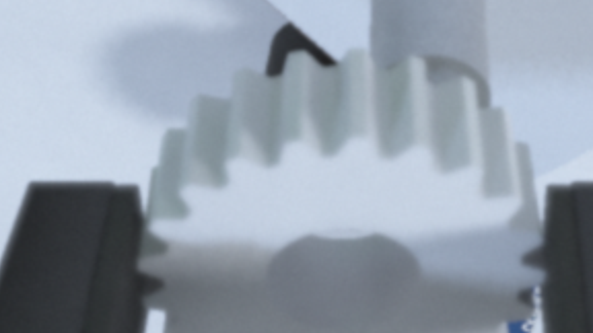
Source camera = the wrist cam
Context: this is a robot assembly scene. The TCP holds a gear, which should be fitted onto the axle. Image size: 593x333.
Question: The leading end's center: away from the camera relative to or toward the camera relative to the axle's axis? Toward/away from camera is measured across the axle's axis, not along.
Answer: toward
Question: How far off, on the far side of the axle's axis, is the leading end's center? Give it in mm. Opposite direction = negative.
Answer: -1.0
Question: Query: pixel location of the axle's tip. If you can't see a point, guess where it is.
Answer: (429, 100)
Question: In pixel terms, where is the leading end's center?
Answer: (343, 189)
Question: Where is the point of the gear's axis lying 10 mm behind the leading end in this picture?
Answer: (343, 270)
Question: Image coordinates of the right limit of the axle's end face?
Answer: (491, 101)
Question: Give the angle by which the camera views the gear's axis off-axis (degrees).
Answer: 48°
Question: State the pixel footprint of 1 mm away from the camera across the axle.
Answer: 6.7
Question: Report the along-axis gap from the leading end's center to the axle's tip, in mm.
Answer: 13.6 mm
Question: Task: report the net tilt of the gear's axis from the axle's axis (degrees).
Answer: 2°
